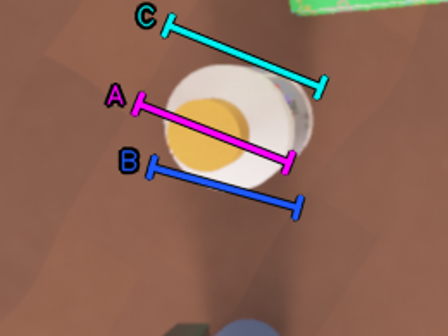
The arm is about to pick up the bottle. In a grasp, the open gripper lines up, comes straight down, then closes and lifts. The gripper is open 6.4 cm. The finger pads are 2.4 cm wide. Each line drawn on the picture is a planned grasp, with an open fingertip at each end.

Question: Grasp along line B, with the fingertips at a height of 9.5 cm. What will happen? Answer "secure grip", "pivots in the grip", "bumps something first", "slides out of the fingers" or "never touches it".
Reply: slides out of the fingers
